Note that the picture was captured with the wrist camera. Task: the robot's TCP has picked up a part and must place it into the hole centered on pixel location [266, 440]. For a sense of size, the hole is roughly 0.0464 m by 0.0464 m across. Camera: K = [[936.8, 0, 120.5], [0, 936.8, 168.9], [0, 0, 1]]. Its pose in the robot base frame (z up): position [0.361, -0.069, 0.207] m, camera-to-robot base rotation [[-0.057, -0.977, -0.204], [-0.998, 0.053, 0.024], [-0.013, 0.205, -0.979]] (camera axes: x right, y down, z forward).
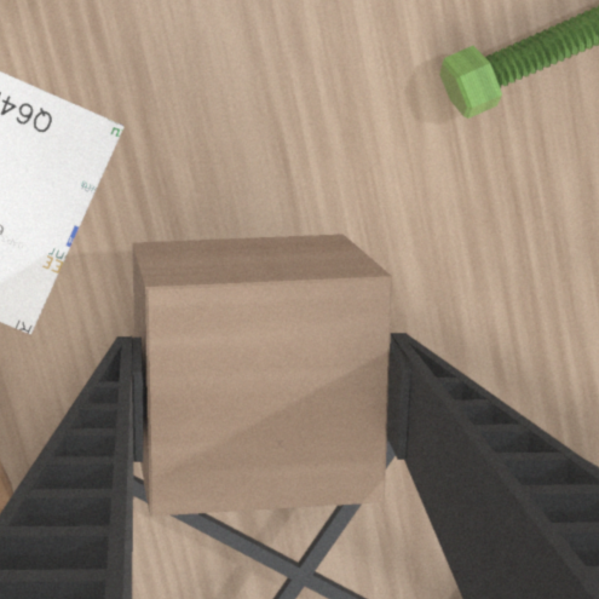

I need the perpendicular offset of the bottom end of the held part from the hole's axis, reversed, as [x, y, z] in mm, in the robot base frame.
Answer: [-29.2, -6.7, 0.0]
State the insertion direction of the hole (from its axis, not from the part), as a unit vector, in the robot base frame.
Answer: [0.00, 0.00, -1.00]
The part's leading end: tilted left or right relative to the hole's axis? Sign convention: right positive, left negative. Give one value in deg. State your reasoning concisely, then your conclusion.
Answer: Leading end at x=238, y=338
20 mm back along its center line: x=258, y=378
If it were straight, that would be at x=250, y=380
The difference has a component of 8.9 px right
At about 5.49 px/mm, that's 8.9 / 5.49 = 1.6 mm
Its rear end leans asin(1.6 / 20) = 5° that way, so its leading end points left
Answer: -5
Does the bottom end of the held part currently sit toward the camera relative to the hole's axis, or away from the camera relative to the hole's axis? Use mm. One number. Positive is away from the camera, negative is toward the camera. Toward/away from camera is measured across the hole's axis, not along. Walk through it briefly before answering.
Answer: Leading end at x=238, y=338, hole at x=266, y=440
Gap along the axis ≈ 11.5 mm
Pushed straight in, it lands at x=232, y=318
Its miss has a component of 127.6 px toward the camera
Scale that way ≈ 4.26 px/mm
Offset = 127.6 / 4.26 = 30.0 mm
Answer: -30.0
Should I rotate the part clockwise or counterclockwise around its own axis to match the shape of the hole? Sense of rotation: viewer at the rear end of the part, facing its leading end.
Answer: clockwise
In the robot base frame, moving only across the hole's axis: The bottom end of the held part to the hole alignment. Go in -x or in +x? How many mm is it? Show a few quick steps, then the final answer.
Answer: Move right ≈ -0.1 mm, along [0.23, -0.97, 0.00]
Move away from the camera ≈ 29.9 mm, along [-0.97, -0.23, 0.00]
x: -0.1 × 0.23 + 29.9 × -0.97 = -29.0 mm
Answer: -x, 29.0 mm
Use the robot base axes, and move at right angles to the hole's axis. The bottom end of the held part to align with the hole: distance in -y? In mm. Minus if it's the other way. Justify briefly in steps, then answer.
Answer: Move right ≈ -0.1 mm, along [0.23, -0.97, 0.00]
Move away from the camera ≈ 29.9 mm, along [-0.97, -0.23, 0.00]
y: -0.1 × -0.97 + 29.9 × -0.23 = -6.8 mm
Answer: 6.8
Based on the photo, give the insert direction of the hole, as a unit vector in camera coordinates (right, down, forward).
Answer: [0.01, -0.21, 0.98]
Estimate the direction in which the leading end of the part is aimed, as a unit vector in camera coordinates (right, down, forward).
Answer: [-0.07, -0.19, 0.98]
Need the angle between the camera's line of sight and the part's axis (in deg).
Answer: 24 degrees
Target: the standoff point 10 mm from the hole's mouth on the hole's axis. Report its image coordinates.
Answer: x=273, y=464
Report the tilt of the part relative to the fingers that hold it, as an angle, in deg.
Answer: 6 degrees
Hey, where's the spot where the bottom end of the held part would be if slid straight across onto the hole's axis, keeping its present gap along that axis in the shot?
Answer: x=274, y=467
